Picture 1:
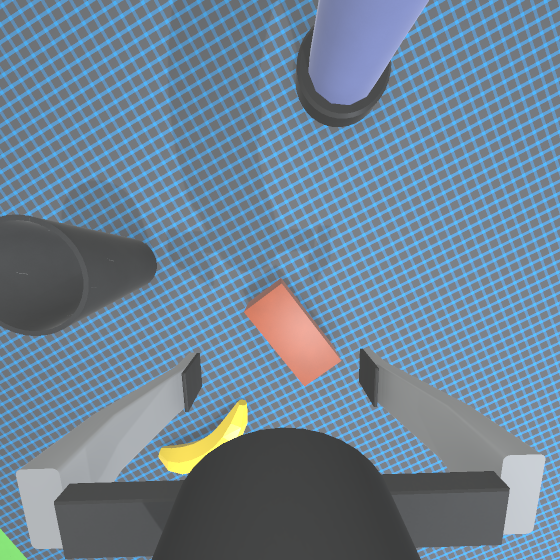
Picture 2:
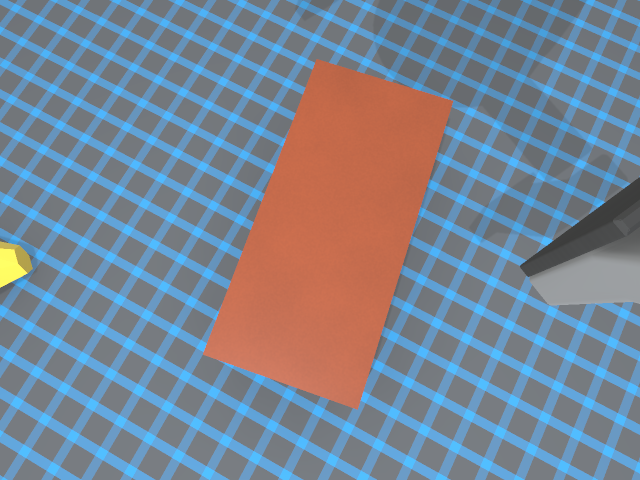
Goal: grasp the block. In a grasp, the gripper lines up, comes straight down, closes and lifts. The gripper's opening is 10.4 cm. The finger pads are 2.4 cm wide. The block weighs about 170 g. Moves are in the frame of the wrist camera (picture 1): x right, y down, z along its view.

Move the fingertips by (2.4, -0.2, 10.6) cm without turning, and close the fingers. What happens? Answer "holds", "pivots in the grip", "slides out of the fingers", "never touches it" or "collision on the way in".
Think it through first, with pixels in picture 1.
Open fingertips: (254, 330) and (348, 328)
Their height above the table: 1.7 cm
Way in: clear.
The fingers overlap it by 2.2 cm from their tips.
Width at the pads: 6.0 cm
Once gripped, the pads press on it about 10° from head-on.
Weight: about 170 g
Center of mass: (292, 329), 0.1 cm horizontally from the middle of where it's gripped
The pads can hold that.
Answer: holds

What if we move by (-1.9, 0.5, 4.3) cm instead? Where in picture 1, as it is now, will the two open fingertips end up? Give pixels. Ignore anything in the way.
(195, 356) and (319, 352)

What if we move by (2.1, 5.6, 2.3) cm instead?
(239, 432) and (376, 428)

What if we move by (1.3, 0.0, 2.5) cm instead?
(229, 356) and (365, 353)

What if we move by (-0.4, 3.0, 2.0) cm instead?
(205, 399) and (344, 395)

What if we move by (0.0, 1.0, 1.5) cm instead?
(208, 374) and (351, 370)

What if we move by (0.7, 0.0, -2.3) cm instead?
(199, 385) and (385, 380)

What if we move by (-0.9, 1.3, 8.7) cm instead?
(220, 349) and (321, 346)

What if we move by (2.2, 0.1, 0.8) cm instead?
(236, 366) and (386, 362)
